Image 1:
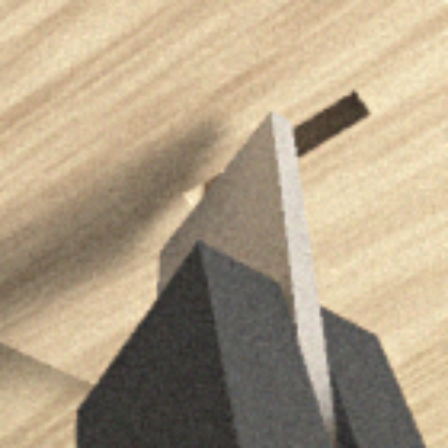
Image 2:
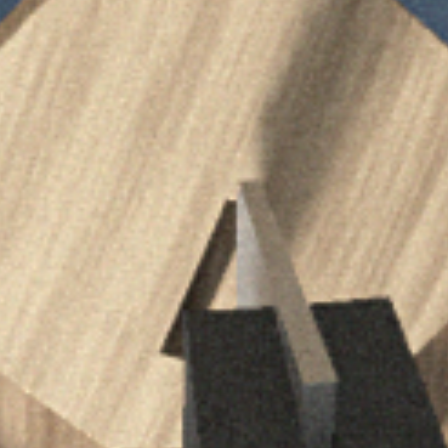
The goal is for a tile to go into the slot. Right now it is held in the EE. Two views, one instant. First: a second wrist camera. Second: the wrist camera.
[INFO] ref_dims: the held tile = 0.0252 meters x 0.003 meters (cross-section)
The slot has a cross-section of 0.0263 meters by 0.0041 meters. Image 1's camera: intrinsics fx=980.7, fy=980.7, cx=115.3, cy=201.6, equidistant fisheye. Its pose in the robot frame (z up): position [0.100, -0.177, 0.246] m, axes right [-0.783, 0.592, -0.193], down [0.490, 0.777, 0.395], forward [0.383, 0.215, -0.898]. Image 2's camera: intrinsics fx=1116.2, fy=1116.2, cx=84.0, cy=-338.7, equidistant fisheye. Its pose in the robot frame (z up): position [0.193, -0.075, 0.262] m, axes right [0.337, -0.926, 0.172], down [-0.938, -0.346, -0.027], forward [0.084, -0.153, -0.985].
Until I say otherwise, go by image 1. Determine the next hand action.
Roll the tile 21° clockwise, as seen from its back end. Move the tile 7.3 mm right and 0.9 mm toward the camera. Then slide it straight in.

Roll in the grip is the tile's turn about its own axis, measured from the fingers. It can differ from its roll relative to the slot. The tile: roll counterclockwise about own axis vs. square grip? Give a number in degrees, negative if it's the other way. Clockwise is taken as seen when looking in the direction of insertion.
0
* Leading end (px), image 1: [222, 188]
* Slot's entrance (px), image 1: [276, 156]
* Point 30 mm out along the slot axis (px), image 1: [295, 299]
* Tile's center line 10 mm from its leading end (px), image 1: [224, 234]
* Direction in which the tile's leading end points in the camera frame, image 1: [0.07, -0.56, 0.83]
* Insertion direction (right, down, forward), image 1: [0.07, -0.54, 0.84]
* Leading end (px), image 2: [247, 263]
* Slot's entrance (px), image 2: [206, 282]
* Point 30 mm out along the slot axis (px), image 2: [229, 390]
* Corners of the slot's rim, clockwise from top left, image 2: [226, 199], [254, 207], [186, 359], [159, 352]
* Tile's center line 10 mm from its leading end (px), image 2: [256, 294]
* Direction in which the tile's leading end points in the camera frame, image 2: [0.02, 0.11, 0.99]
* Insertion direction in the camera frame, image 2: [0.01, 0.09, 1.00]
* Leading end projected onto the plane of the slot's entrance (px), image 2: [243, 247]
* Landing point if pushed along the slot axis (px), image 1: [221, 166]
